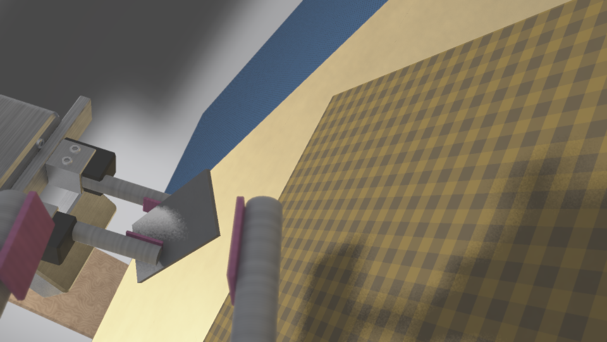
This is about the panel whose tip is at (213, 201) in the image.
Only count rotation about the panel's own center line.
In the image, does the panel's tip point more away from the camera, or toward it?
Toward
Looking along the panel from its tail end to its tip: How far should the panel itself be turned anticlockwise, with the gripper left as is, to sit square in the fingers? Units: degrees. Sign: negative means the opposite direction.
30.6
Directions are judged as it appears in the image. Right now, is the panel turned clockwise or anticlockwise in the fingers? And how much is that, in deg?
Anticlockwise, 30.6 deg
